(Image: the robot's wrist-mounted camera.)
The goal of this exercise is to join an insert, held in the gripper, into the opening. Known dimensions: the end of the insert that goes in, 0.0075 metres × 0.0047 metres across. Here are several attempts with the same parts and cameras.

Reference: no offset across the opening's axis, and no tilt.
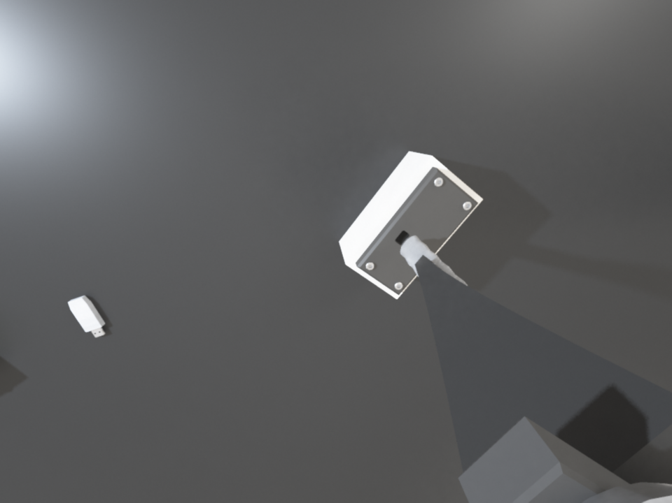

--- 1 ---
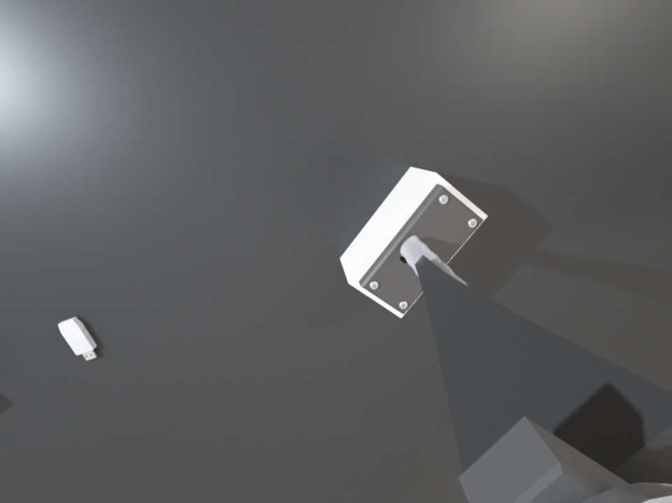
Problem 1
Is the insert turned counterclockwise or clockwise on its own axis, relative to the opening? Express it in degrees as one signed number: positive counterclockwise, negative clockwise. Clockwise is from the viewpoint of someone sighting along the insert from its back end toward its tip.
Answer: 0
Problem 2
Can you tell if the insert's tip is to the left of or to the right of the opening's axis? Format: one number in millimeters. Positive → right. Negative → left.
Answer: -1.1
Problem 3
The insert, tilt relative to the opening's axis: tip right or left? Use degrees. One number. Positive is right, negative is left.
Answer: 1
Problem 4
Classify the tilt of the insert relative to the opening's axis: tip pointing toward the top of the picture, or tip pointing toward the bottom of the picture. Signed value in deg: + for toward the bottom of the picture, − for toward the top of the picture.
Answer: -1
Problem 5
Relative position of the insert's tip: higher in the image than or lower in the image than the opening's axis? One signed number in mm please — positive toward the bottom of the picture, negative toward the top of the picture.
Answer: -8.5
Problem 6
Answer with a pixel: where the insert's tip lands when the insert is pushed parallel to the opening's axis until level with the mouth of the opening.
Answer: (405, 241)
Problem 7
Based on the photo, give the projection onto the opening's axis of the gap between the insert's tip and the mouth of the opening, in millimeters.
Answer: 0.2 mm

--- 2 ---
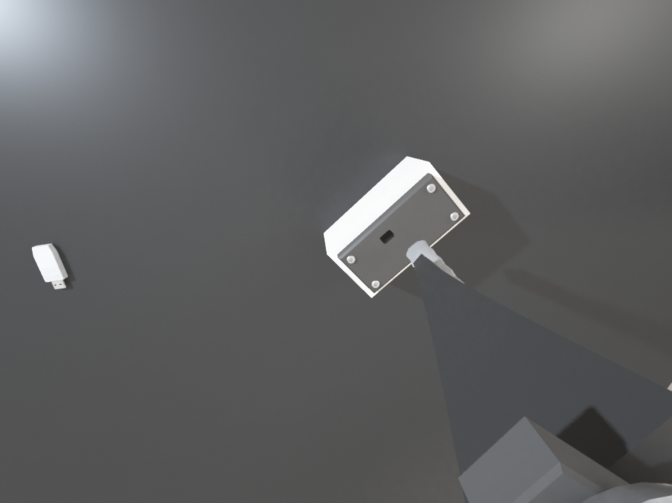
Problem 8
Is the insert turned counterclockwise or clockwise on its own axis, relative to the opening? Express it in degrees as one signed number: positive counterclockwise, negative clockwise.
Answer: 0
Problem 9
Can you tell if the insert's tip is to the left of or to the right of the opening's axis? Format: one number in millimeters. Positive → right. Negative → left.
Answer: 13.1
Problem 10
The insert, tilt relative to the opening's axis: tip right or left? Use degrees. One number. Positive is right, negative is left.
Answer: 5
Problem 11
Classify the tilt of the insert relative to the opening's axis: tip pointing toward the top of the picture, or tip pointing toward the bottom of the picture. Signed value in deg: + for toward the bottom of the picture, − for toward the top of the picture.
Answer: 2
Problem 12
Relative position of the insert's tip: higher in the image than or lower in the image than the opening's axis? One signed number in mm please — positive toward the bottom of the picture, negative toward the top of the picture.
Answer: 2.4
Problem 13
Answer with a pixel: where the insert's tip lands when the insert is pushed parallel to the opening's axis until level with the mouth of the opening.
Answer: (408, 240)
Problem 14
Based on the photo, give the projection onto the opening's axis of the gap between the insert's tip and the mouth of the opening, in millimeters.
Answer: 10.9 mm

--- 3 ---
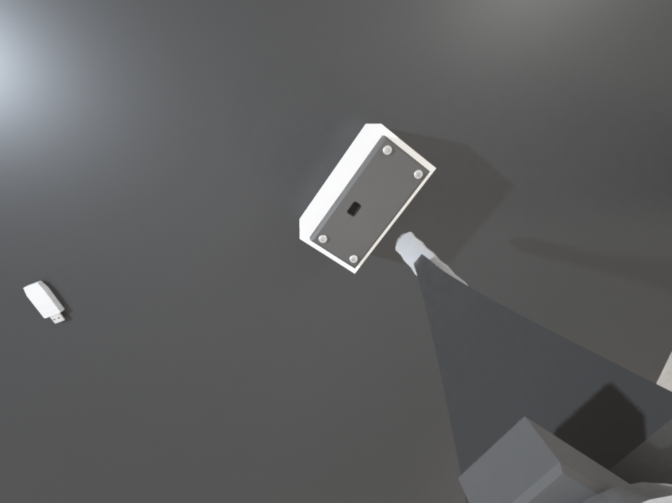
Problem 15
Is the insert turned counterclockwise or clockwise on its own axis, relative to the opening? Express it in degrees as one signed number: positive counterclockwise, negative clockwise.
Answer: -1
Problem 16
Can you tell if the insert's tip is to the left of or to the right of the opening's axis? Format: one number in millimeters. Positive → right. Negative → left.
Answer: 24.5
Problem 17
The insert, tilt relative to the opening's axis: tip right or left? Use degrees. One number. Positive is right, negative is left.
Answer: -2
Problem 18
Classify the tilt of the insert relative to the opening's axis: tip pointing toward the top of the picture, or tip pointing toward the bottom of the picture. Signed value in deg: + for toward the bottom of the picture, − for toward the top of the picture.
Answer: -1
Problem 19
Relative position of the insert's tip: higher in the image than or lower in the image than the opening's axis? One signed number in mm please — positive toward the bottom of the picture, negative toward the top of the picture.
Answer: 14.0
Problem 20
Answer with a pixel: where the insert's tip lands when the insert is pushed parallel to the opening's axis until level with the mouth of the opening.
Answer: (394, 231)
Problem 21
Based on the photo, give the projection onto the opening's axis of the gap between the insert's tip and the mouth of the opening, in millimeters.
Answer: 13.5 mm

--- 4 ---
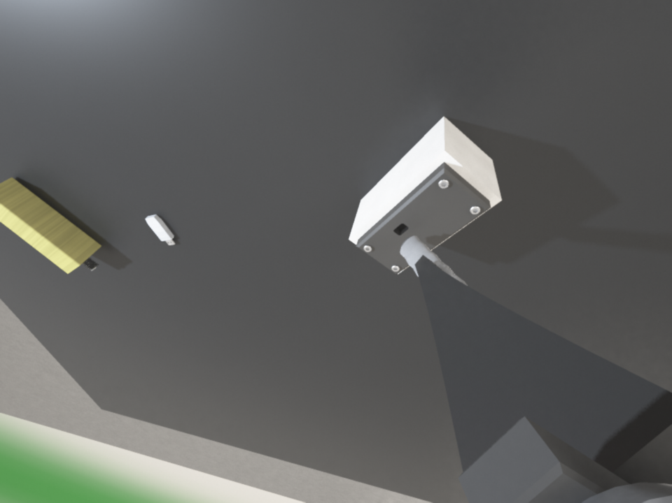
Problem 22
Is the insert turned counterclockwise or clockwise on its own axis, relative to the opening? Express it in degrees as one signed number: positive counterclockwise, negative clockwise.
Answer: -1
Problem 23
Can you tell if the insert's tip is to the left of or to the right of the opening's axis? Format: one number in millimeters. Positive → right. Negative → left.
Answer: 3.7
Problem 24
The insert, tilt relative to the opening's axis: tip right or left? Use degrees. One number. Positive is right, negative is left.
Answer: -17
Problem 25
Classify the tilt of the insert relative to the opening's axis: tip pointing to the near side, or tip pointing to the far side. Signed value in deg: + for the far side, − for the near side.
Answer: 23
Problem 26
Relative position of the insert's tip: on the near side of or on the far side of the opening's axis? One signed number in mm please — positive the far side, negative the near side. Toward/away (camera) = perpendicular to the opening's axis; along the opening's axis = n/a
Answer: 2.6
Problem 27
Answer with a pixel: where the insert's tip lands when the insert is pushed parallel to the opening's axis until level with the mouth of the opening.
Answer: (406, 233)
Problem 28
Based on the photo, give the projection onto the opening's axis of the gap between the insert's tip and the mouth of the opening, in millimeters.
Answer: 7.6 mm

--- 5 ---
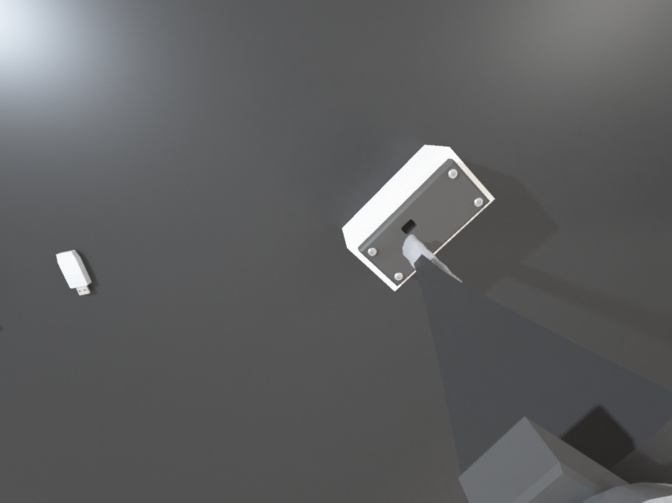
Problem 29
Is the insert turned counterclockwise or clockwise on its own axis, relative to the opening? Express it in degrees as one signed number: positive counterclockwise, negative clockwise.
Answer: 31
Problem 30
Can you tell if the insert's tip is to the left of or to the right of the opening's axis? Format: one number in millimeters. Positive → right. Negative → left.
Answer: -2.3
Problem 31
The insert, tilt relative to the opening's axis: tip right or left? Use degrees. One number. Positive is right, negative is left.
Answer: -2
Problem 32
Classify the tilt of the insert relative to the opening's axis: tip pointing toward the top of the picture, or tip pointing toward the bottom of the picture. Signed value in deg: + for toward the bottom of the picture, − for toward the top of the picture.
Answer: -1
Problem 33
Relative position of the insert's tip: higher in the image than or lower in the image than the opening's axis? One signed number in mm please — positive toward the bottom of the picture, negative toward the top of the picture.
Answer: 7.5
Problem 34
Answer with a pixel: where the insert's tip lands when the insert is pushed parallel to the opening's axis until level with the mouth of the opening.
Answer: (403, 239)
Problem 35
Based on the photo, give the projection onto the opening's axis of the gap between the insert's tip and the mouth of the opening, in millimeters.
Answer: 5.3 mm

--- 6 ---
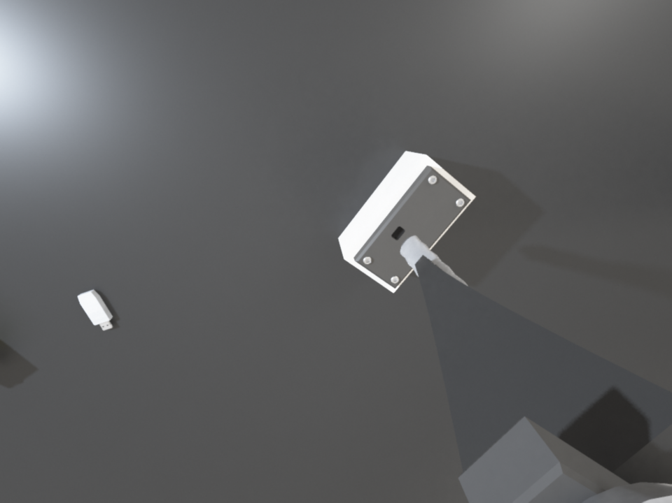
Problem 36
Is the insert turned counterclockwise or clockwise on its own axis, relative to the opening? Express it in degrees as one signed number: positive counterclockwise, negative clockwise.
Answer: 0
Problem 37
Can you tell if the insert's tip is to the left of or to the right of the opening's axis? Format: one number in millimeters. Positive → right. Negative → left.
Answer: 0.1
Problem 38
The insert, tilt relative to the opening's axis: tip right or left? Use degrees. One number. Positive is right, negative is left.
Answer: 0
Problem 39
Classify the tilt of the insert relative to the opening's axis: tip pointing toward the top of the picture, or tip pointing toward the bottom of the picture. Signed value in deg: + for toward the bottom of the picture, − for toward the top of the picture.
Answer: 0
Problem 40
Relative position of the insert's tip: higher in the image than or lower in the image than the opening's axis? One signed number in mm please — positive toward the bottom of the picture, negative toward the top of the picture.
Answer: 0.0
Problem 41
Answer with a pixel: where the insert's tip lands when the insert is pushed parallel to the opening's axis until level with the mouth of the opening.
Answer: (398, 233)
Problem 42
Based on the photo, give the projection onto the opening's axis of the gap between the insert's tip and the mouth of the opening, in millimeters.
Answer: 17.9 mm

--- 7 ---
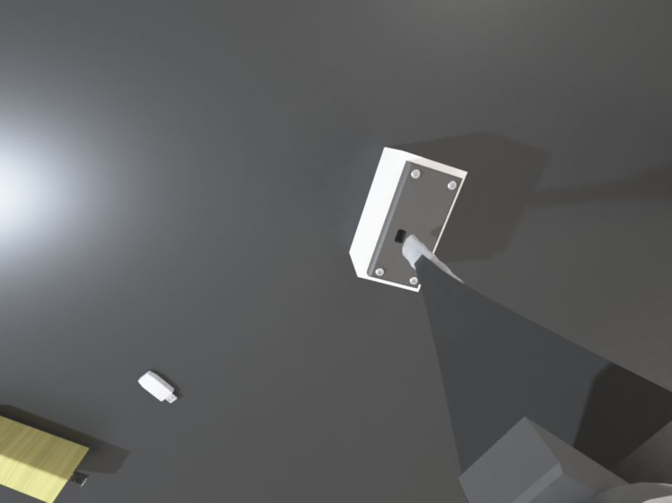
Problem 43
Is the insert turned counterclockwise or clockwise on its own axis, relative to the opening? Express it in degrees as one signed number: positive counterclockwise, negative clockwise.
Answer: 0
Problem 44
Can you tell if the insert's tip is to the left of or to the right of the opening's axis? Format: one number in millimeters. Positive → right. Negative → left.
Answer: 0.1
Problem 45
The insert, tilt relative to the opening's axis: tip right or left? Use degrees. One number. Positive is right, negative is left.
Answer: 0
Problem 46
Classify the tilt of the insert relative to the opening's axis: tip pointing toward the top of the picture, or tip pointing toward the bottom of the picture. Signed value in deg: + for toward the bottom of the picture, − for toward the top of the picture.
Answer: 0
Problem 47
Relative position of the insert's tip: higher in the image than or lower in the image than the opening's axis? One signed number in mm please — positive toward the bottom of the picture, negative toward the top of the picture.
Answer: 0.0
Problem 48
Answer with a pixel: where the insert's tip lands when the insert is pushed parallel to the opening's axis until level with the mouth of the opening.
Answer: (400, 236)
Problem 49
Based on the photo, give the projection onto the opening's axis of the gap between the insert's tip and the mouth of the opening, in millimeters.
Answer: 11.9 mm
